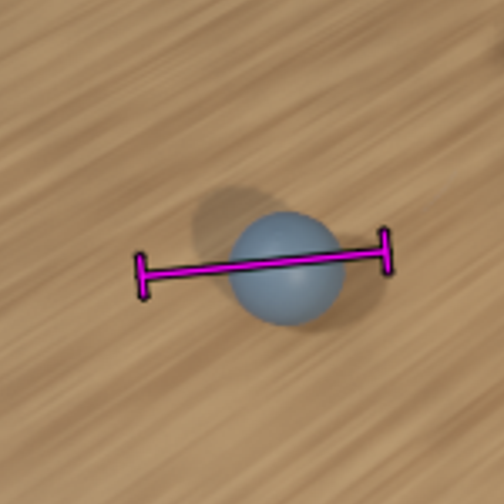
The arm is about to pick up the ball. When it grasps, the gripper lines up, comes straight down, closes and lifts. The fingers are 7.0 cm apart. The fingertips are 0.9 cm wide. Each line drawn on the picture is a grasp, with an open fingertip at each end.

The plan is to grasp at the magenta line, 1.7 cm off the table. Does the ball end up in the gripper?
Yes
